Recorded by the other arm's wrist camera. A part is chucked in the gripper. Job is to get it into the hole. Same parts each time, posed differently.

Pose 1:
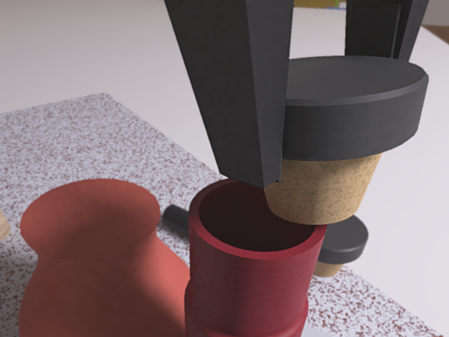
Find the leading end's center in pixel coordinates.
[312, 201]

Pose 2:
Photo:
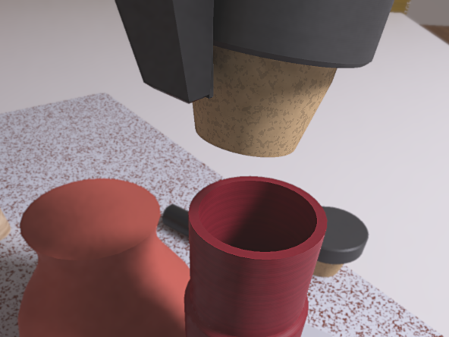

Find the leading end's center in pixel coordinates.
[245, 135]

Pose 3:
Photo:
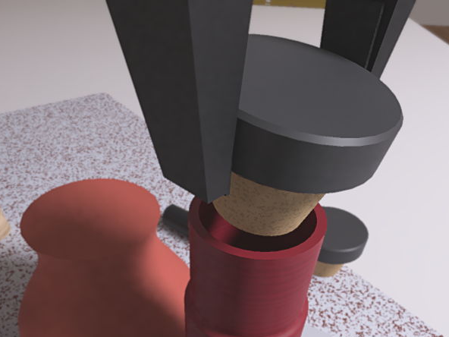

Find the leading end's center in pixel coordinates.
[258, 202]

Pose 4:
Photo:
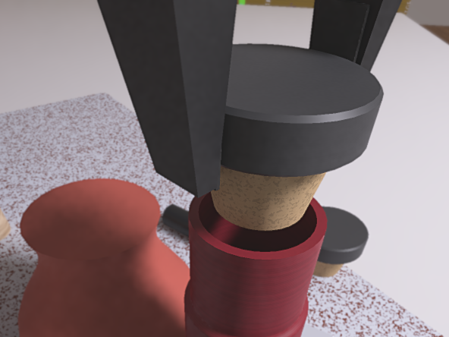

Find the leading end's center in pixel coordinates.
[259, 201]

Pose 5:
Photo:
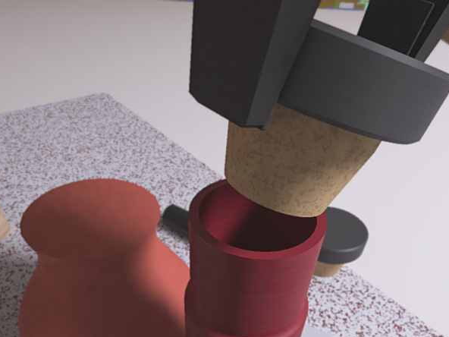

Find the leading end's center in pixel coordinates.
[274, 188]

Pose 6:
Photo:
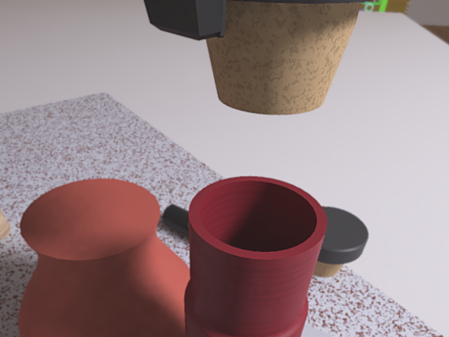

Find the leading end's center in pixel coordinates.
[270, 97]

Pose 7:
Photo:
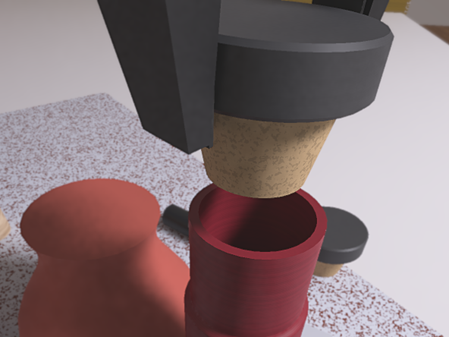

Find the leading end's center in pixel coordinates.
[255, 171]

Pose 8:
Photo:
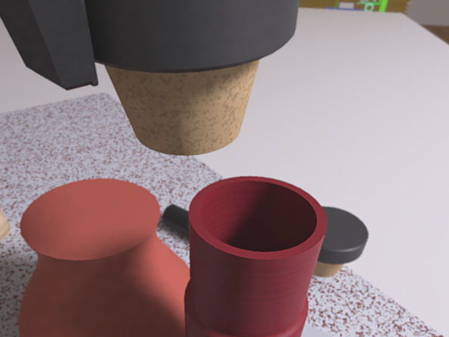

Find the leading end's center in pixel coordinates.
[187, 127]
